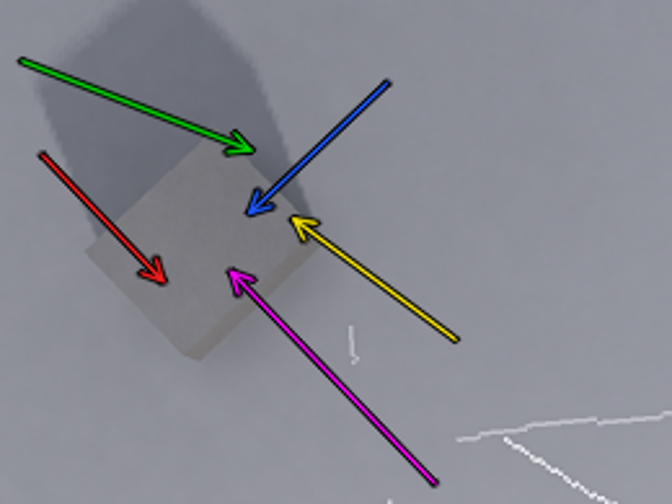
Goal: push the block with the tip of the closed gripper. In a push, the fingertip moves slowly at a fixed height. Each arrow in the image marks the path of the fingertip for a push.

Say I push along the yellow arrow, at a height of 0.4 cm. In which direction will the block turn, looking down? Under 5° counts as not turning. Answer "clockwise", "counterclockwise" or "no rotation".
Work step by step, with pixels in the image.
The push goes from (455, 339) to (293, 219).
In the image, it goes mostly left.
The center of mass is at (207, 247). Projected to the push's height, it's at (211, 251).
The push's line passes above the center of mass.
Pushing left, above the center of mass, turns it counterclockwise.
Answer: counterclockwise
